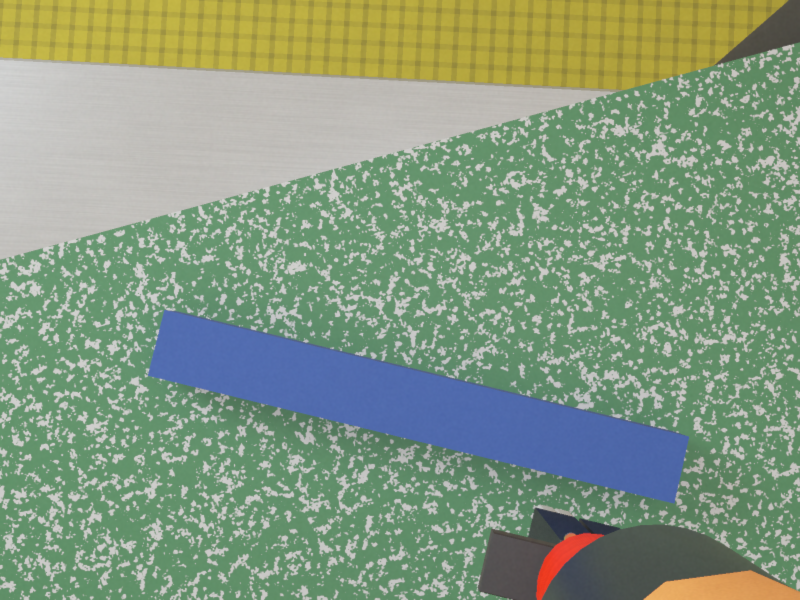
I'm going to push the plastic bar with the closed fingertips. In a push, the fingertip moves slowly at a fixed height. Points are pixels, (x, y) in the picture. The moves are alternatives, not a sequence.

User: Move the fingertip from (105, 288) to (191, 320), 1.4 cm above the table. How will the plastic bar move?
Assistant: It slides along with almost no turn.

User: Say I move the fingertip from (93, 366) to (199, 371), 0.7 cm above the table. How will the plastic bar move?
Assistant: It slides along with almost no turn.

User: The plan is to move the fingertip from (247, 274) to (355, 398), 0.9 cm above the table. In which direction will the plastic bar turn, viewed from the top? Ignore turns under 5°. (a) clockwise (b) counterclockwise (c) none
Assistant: b

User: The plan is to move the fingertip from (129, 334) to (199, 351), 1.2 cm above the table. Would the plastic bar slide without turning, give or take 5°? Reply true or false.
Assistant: true

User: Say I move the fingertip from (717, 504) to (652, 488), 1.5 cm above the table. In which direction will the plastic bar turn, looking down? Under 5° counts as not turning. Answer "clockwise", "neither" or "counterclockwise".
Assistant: neither

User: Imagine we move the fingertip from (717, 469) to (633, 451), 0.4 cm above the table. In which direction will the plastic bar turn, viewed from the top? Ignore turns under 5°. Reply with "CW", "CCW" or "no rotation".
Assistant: no rotation

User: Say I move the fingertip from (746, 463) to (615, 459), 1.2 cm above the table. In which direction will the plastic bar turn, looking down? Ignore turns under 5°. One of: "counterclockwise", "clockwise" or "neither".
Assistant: neither
